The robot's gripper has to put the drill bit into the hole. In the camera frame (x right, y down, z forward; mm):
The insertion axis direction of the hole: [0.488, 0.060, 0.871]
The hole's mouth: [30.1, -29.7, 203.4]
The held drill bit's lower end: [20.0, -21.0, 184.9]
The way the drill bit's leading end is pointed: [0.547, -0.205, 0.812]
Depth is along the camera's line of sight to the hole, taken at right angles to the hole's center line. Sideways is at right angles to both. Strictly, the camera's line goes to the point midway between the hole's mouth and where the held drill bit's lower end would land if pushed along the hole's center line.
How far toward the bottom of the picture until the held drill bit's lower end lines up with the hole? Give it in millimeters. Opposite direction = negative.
-8.8
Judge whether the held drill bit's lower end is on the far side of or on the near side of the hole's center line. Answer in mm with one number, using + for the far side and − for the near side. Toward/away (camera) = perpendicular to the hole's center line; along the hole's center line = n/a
-4.7
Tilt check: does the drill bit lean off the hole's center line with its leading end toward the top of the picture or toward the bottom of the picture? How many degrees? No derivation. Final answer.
Up, 16°
